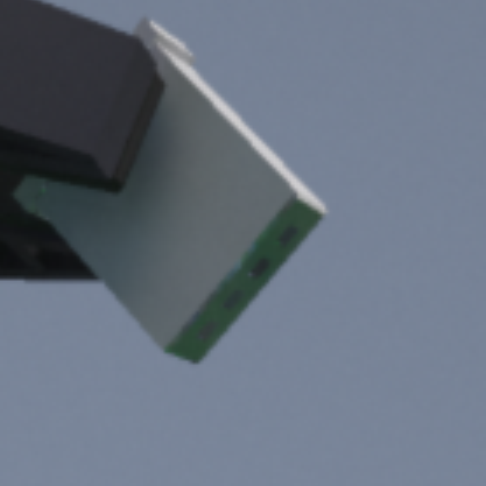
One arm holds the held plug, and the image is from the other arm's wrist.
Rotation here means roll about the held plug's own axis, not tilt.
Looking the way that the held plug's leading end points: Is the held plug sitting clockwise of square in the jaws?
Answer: Yes

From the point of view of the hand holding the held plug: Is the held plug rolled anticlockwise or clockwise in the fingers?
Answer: Clockwise

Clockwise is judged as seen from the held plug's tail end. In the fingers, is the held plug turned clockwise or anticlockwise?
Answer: Clockwise

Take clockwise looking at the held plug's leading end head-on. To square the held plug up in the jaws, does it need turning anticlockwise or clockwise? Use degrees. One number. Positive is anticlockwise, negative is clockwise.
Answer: -13.6
